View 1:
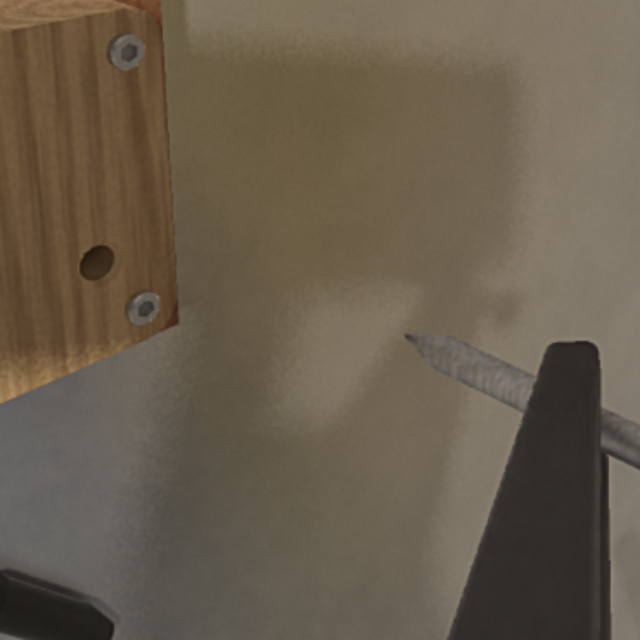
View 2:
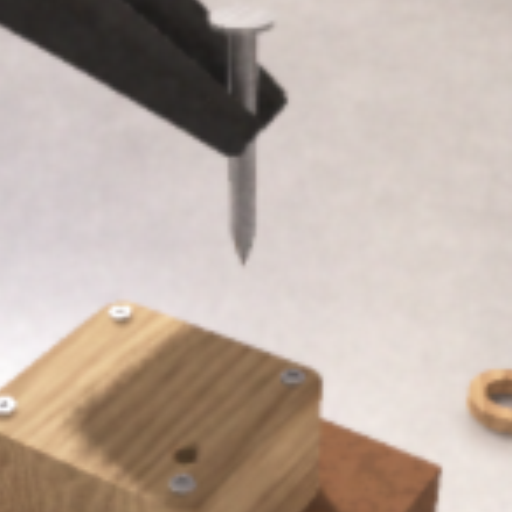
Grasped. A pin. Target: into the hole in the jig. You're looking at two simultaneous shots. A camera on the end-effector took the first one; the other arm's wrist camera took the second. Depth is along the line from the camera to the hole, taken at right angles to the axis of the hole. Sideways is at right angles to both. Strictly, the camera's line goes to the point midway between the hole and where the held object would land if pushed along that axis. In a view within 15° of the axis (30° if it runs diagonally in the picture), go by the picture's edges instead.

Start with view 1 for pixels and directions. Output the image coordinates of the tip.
(405, 334)

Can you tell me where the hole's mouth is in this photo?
(100, 264)

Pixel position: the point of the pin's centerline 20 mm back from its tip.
(531, 395)

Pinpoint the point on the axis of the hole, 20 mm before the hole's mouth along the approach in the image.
(193, 315)

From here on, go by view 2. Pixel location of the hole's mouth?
(186, 452)

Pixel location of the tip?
(243, 264)

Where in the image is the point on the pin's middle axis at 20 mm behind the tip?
(242, 150)

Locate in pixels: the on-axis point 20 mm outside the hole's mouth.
(181, 364)

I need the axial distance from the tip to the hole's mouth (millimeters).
44

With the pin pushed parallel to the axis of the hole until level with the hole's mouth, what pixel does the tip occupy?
(245, 474)

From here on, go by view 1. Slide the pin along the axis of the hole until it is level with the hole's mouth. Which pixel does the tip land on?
(185, 228)

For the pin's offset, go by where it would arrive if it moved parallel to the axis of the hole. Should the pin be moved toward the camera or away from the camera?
toward the camera

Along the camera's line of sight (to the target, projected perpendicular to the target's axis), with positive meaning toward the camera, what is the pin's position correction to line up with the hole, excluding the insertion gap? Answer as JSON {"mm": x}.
{"mm": 9}

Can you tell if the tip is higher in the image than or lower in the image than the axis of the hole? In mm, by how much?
9 mm higher

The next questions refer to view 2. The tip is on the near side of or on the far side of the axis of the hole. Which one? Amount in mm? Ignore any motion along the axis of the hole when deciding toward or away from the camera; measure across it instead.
7 mm to the near side

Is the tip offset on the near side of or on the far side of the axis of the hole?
Near side
